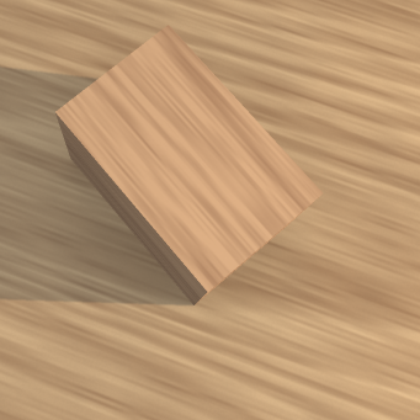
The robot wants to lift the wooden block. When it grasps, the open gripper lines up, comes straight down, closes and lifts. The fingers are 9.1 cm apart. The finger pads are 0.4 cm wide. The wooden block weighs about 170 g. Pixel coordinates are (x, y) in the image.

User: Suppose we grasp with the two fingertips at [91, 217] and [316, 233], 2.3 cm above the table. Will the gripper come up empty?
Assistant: Yes
